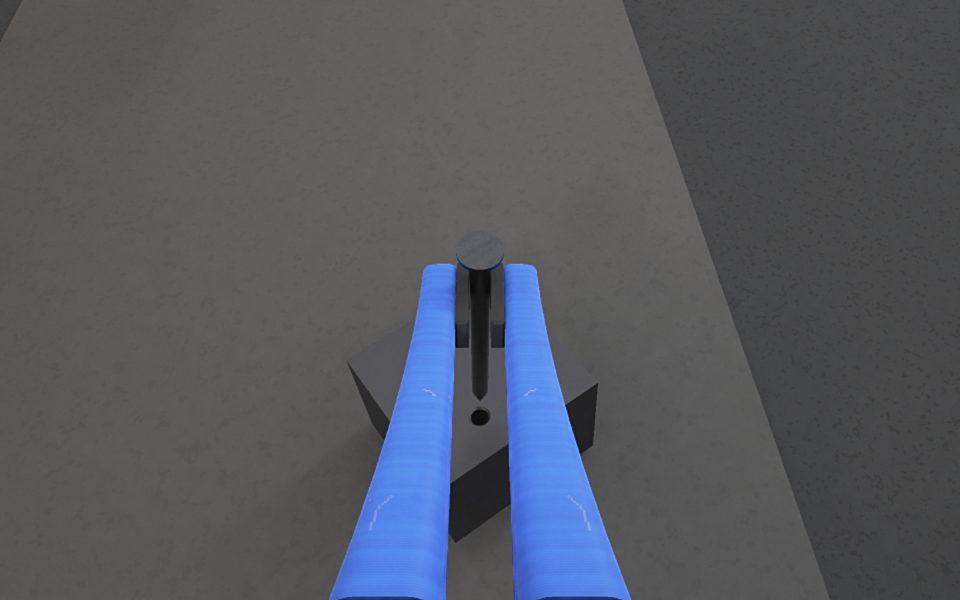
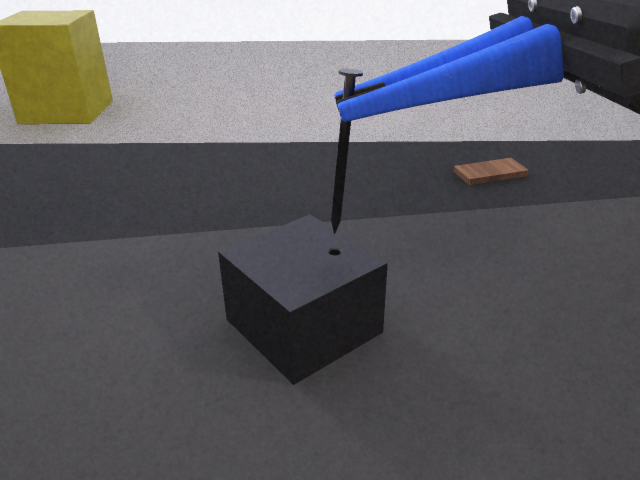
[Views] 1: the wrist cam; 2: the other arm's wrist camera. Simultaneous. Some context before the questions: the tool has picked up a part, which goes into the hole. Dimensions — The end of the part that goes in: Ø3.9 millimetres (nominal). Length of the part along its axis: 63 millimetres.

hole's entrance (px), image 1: (479, 416)
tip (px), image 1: (480, 399)
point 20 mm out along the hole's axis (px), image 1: (472, 374)
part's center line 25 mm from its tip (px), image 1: (480, 351)
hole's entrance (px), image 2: (335, 251)
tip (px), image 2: (334, 233)
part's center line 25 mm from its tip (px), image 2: (340, 174)
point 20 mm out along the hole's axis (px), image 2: (335, 207)
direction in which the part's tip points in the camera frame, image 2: [-0.08, 0.89, 0.46]
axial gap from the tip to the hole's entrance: 8.0 mm
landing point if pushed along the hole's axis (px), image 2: (334, 250)
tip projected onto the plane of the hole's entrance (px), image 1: (482, 415)
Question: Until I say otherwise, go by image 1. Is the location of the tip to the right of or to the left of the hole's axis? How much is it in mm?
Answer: right, 0.8 mm
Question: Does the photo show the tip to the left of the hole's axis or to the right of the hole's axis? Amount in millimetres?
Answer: right, 0.8 mm
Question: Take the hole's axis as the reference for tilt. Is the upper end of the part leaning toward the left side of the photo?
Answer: No
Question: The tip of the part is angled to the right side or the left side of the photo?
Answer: It is angled to the left side.
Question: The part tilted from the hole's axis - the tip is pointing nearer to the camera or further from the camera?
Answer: further
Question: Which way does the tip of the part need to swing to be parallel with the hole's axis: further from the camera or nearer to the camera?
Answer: nearer
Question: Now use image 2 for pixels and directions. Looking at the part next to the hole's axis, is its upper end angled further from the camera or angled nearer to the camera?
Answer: further
